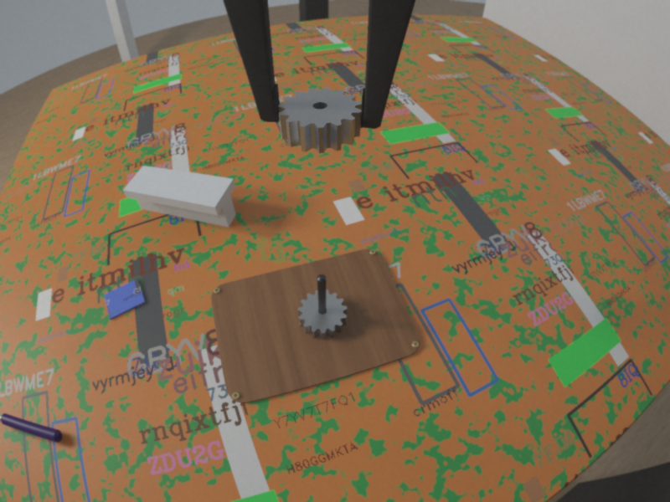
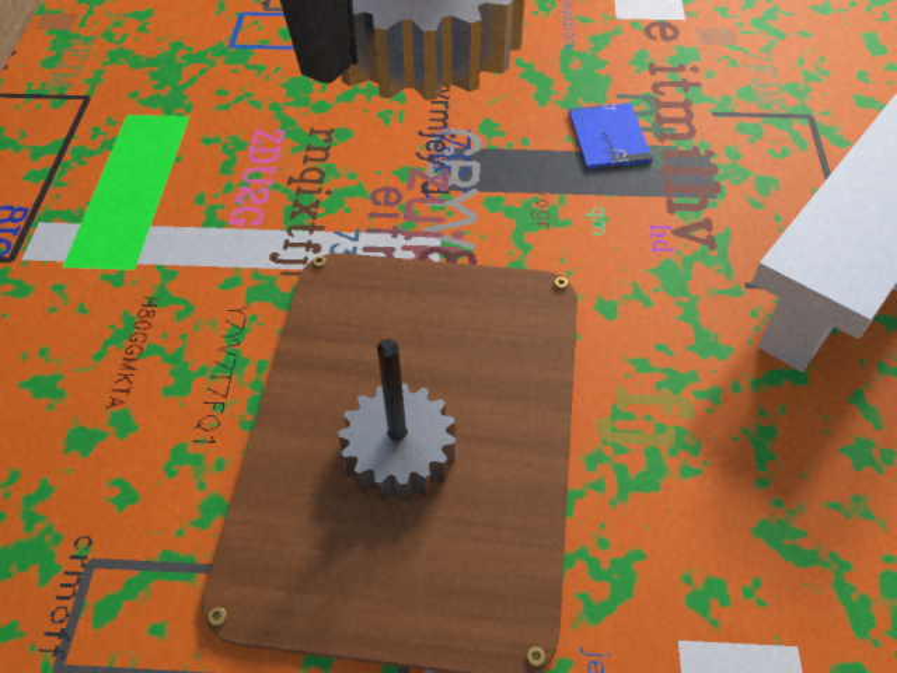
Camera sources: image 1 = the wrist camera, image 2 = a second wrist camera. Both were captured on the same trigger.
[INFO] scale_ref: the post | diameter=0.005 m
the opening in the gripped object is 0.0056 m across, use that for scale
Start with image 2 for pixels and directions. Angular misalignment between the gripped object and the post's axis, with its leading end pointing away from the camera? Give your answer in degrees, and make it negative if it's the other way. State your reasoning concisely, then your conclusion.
If it were straight, the gripped object would be seen about 56° from end-on
It's seen about 57° from end-on
Its rear end leans 57 - 56 = 1° farther from the camera, so its leading end points closer to the camera
Answer: -1

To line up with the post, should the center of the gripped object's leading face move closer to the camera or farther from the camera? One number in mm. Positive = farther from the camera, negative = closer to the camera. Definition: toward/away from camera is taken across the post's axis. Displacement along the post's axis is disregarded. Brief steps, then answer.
Image 2: leading end at [418, 35], post at [387, 344]
Image 1: leading end at [320, 129], post at [321, 276]
Let g be the gap along the axis, d the offset away from image 2's camera, and s the offset to the right in image 2
s ≈ 10.2 mm
In image 2 it looks 46.2 mm out along the axis: 0.6 g + 0.8 d - 0.03 s = 46.2
In image 1 it looks 57.3 mm out along the axis: 0.55 g - 0.39 d + 0.74 s = 57.3
Solving: g = 86.0 mm, d = -6.3 mm
Answer: 6.3
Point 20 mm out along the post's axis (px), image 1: [321, 254]
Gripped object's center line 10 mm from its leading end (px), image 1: [320, 107]
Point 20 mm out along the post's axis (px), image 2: [381, 289]
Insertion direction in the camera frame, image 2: [0.01, 0.60, 0.80]
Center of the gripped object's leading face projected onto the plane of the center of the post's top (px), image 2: [433, 362]
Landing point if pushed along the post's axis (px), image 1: [322, 259]

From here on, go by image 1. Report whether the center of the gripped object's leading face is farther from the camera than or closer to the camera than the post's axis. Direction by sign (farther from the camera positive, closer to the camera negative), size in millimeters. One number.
12.0

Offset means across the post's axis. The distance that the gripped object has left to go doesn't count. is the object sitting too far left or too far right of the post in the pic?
too far right

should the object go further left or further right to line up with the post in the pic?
further left
